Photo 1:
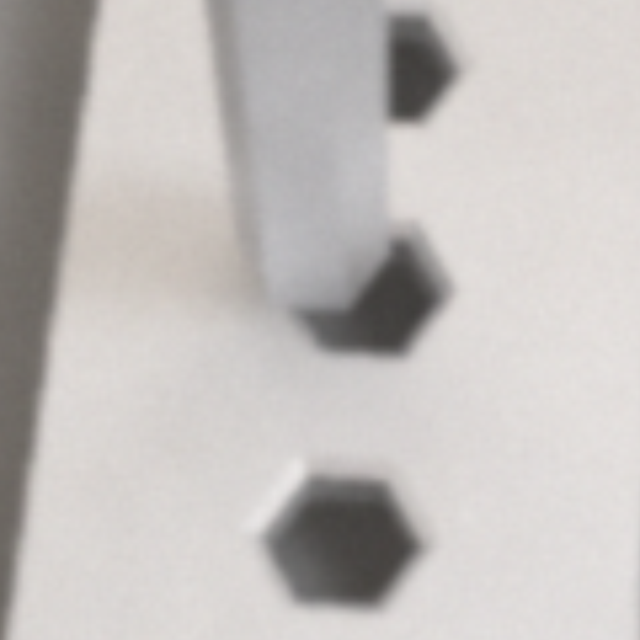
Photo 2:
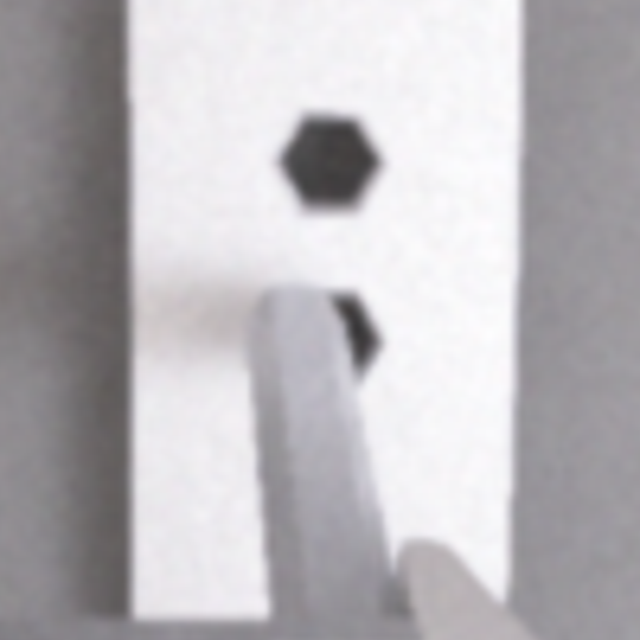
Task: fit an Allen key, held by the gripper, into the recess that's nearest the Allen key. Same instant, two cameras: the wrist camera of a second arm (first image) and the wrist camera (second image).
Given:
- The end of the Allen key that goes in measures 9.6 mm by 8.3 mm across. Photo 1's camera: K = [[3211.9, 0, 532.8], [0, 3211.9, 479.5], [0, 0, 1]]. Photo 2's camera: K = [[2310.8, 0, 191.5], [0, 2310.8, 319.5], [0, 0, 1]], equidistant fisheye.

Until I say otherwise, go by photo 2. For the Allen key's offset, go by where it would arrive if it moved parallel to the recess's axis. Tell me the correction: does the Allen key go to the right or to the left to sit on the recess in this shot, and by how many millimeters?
To the right, 3 millimeters

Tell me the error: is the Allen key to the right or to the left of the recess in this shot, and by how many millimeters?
To the left, 3 millimeters

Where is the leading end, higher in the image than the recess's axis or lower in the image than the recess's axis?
higher

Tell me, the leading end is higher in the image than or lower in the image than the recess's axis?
higher

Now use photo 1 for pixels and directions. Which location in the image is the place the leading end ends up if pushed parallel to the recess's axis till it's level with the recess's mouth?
x=314, y=255

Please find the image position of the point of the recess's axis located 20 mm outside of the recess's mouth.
x=359, y=103

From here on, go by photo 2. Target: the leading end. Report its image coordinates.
x=294, y=322

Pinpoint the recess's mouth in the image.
x=327, y=341

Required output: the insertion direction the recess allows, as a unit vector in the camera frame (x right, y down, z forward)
[0.00, -0.20, 0.98]

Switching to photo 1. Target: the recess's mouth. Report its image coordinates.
x=364, y=286

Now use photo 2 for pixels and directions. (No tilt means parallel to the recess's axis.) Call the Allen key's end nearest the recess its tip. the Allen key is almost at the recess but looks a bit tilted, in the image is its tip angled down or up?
its tip is angled up.

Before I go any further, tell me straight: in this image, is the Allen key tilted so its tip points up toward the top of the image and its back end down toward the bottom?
Yes

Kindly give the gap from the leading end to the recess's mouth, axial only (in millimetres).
1

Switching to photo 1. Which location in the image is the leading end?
x=313, y=250

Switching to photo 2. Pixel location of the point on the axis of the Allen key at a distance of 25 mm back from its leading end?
x=308, y=421

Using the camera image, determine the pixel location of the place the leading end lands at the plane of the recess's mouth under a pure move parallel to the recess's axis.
x=293, y=321

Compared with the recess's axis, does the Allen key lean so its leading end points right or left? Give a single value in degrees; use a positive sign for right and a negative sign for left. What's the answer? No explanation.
0

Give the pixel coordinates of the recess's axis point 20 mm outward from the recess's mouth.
x=340, y=388
